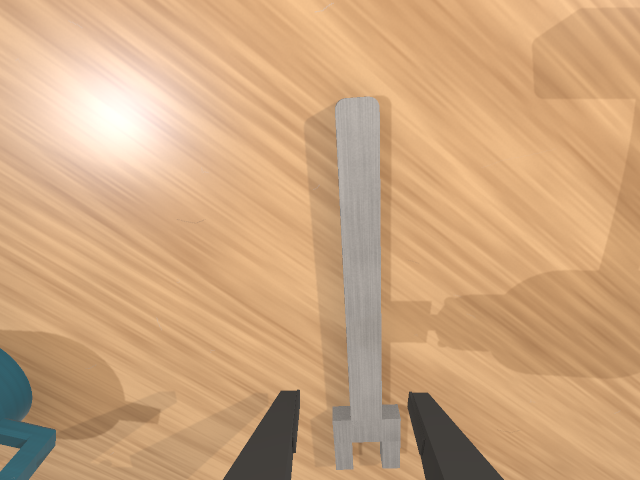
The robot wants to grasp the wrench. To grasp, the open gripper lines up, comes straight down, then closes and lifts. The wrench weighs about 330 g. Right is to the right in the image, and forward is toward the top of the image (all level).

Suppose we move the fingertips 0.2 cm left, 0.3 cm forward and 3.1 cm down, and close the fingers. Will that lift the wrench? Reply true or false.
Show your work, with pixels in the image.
Open fingertips: (300, 341) and (390, 342)
Their height above the table: 2.3 cm
Way in: clear.
Between the pads: nothing. They close 1.3 cm short of it.
Answer: false
